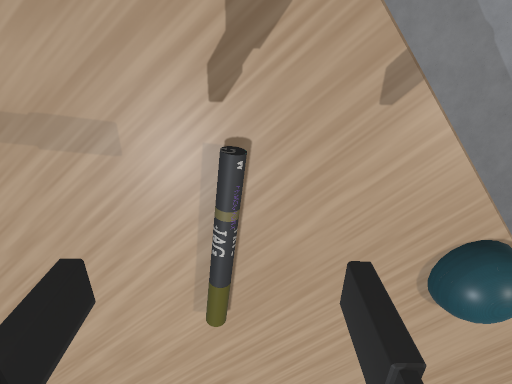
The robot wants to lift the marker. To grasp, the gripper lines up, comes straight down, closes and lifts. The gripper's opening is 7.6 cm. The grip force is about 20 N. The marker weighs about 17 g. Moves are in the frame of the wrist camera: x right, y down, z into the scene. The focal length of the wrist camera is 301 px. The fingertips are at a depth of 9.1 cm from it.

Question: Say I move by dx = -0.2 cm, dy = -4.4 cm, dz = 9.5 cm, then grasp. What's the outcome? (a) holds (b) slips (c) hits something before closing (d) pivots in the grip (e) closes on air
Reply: a

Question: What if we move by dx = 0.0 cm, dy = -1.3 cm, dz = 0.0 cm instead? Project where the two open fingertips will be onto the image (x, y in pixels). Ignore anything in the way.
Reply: (90, 239) and (342, 242)

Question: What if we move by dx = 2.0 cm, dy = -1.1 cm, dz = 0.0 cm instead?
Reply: (157, 245) and (408, 248)

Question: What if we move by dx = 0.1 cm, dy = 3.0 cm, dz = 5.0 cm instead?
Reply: (153, 314) and (315, 315)

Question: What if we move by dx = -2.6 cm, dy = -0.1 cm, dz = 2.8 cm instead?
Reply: (64, 257) and (258, 259)

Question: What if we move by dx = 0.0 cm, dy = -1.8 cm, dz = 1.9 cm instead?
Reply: (119, 217) and (328, 219)

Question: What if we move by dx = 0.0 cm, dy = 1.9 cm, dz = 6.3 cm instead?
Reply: (158, 281) and (307, 283)

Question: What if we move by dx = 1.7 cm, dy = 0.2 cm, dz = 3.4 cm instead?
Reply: (176, 262) and (359, 264)

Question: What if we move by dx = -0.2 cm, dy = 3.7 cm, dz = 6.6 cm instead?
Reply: (156, 315) and (302, 316)
